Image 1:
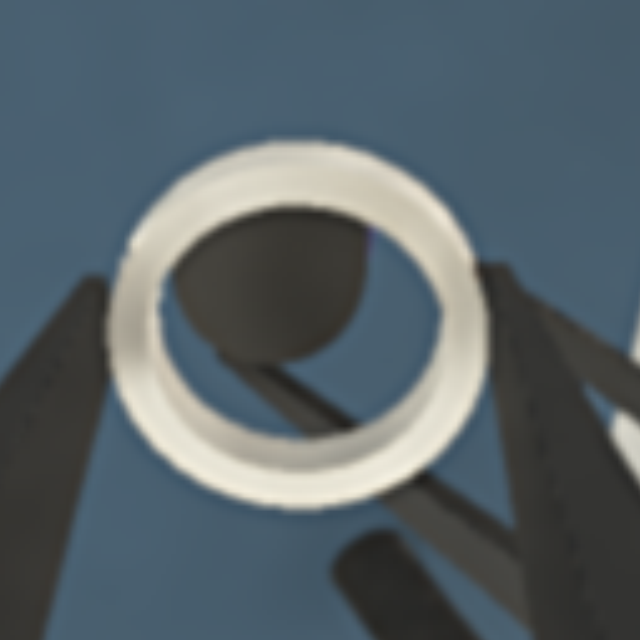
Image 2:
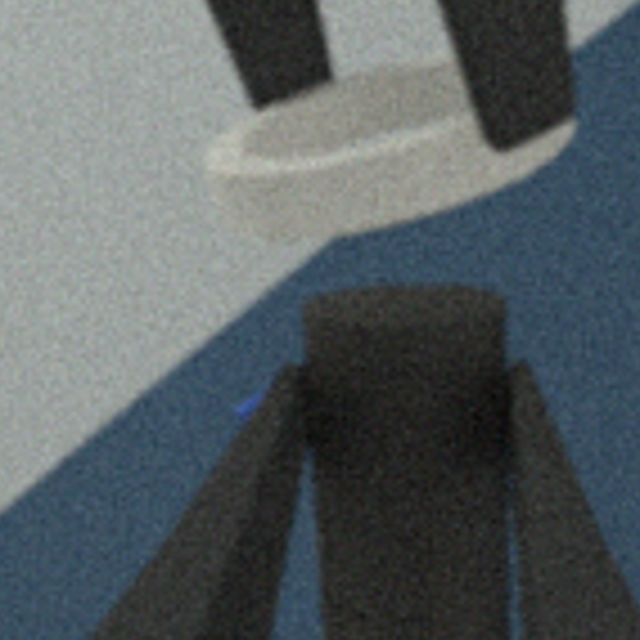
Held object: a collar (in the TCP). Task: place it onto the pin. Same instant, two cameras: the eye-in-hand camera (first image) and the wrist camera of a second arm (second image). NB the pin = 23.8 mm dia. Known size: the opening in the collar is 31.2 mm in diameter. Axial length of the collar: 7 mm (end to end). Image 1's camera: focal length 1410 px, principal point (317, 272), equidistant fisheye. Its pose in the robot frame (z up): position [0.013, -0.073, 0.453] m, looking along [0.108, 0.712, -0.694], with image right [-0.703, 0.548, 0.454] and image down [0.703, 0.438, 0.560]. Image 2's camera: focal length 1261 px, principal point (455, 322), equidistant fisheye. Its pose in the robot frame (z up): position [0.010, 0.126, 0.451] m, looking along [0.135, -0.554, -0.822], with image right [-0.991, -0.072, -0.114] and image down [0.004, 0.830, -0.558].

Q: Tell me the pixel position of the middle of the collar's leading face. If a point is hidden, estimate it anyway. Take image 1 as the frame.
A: (299, 315)

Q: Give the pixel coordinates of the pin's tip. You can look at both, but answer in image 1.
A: (268, 268)

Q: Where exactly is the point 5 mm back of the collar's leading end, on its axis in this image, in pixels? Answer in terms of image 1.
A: (298, 335)

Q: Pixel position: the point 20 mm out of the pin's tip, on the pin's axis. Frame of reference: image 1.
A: (254, 287)

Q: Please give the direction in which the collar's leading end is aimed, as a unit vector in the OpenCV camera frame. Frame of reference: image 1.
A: [0.02, -0.39, 0.92]

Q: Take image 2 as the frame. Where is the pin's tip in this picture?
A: (404, 302)

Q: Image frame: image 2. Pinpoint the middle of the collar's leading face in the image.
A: (396, 166)

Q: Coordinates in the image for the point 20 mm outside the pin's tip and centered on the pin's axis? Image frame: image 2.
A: (398, 131)

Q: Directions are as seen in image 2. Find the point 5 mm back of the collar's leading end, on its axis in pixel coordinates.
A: (384, 123)

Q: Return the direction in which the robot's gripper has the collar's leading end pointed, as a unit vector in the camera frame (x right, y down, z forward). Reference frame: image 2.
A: [0.25, 0.88, 0.40]

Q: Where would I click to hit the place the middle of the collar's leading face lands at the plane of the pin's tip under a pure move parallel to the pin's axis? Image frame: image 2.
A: (401, 313)

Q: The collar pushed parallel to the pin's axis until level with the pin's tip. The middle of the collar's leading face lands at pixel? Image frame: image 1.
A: (306, 297)

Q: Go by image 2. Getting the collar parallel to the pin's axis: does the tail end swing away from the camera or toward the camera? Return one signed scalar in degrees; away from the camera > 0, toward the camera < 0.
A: 11

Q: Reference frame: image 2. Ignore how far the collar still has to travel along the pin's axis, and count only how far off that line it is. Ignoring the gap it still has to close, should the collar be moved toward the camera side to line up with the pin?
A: No

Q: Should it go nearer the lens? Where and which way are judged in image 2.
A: No

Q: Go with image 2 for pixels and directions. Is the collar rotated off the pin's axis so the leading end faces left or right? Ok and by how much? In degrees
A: 13 degrees right

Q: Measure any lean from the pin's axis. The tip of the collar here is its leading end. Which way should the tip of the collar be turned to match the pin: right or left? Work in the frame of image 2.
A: Left

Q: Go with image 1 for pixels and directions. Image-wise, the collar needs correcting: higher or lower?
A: Higher

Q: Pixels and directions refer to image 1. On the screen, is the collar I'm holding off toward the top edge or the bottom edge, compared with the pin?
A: bottom

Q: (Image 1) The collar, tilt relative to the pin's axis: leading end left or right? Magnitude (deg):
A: 1 degree left

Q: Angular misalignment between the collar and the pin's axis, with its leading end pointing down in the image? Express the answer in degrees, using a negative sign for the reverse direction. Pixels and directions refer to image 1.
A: -17

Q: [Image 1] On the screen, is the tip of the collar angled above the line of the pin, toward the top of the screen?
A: Yes
